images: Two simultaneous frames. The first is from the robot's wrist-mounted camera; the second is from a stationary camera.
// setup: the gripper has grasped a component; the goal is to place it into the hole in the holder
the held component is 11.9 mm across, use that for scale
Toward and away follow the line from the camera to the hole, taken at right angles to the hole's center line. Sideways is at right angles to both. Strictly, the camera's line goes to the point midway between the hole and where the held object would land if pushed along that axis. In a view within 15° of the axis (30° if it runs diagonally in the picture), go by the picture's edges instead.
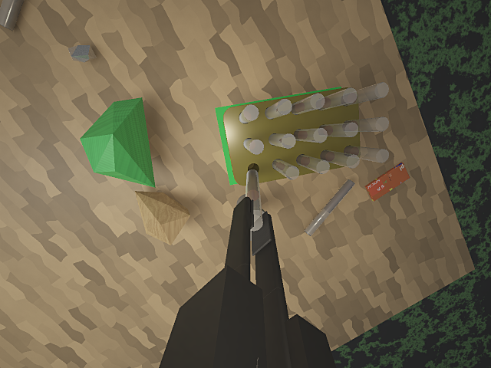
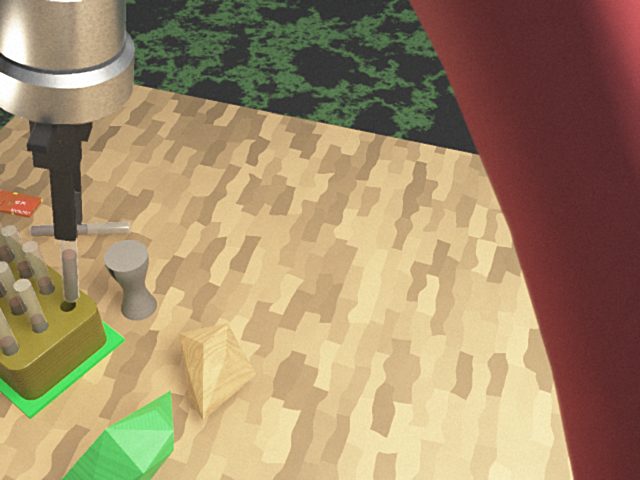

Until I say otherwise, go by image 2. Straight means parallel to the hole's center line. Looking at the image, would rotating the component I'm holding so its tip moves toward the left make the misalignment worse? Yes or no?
Yes

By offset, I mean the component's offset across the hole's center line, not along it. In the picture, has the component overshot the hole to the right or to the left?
It has overshot to the right.

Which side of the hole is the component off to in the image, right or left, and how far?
Right, 4.6 mm
